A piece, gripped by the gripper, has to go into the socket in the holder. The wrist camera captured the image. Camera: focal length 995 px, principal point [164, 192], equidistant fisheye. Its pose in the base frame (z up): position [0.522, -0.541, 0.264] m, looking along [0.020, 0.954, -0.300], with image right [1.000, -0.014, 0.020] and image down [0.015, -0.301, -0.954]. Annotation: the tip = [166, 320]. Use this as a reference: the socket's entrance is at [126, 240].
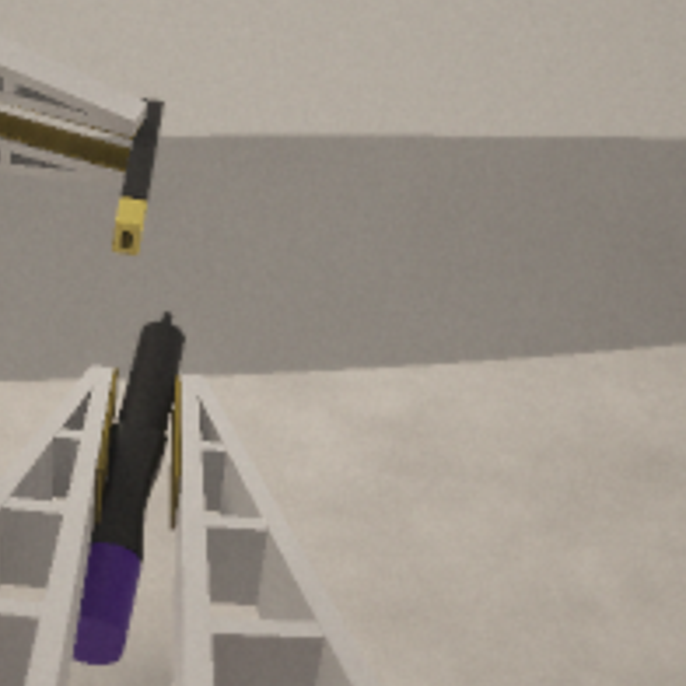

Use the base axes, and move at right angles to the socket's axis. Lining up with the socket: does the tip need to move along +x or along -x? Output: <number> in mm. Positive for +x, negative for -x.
-8
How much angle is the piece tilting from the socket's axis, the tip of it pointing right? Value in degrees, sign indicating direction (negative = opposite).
4
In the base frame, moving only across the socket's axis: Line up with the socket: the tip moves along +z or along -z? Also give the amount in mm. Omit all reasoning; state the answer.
5 mm +z
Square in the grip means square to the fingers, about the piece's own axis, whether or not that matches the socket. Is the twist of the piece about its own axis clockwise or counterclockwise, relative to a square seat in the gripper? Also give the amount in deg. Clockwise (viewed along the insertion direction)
Can't tell exactly from this view: probably between 35° clockwise and 11° counterclockwise. A closer look or another angle would help.
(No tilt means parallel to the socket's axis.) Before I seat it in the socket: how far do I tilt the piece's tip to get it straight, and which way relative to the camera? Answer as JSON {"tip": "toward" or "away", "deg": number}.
{"tip": "toward", "deg": 5}
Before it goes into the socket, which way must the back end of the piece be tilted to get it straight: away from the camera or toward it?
The back end must be tilted 5° away from the camera.
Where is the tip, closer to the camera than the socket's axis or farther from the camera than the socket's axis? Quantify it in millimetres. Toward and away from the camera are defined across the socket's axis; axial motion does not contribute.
5 mm farther
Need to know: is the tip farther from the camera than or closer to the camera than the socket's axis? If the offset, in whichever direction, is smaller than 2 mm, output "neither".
farther
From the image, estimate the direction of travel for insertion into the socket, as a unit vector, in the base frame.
[0.09, 0.95, 0.31]
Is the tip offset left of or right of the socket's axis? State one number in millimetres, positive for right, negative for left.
8
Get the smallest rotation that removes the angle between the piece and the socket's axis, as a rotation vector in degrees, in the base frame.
[5, -1, 3]
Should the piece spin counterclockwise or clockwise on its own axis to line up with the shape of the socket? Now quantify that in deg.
Hard to tell from this view: somewhere between 13° clockwise and 33° counterclockwise. A closer look or another angle would help.
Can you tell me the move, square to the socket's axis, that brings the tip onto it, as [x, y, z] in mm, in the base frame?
[-7.7, -1.0, 5.4]
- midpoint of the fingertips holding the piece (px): [145, 394]
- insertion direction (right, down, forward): [0.09, -0.58, 0.81]
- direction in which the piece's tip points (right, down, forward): [0.14, -0.49, 0.86]
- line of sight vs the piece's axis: 38°
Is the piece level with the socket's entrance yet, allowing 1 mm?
no
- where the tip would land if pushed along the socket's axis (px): [172, 269]
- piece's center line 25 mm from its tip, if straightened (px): [151, 442]
